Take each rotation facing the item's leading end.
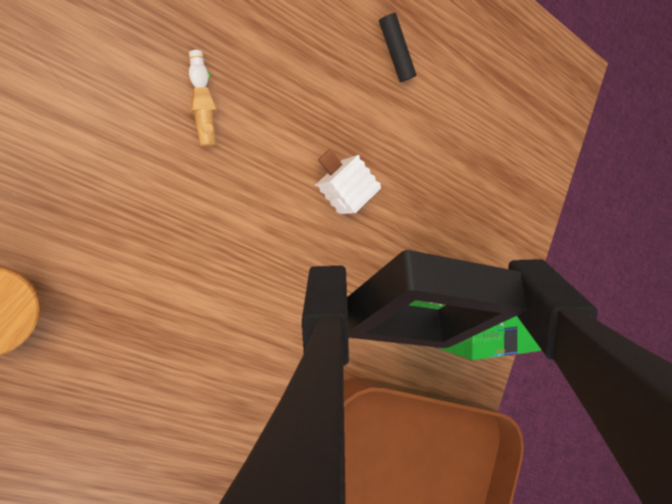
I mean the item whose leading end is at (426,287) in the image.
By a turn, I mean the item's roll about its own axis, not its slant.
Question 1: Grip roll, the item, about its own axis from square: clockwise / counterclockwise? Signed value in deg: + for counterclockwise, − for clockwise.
26
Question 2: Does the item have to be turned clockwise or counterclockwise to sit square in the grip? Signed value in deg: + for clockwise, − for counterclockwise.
26
